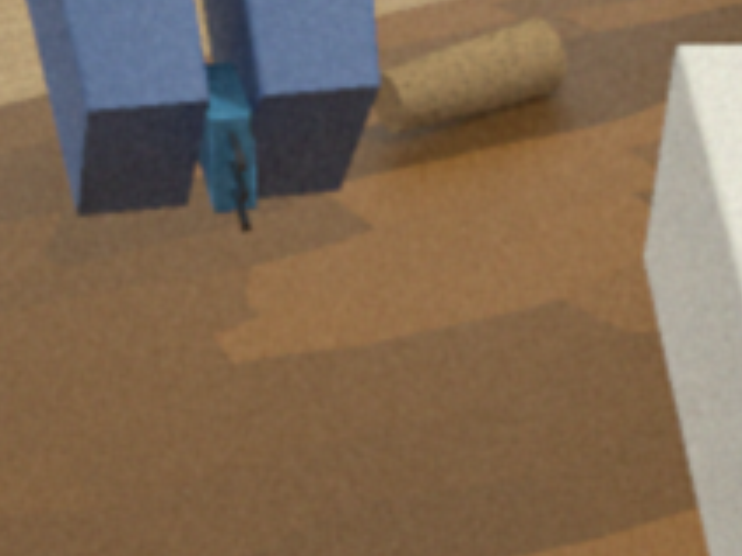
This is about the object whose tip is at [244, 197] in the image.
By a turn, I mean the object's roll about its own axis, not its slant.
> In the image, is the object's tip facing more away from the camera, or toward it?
Toward
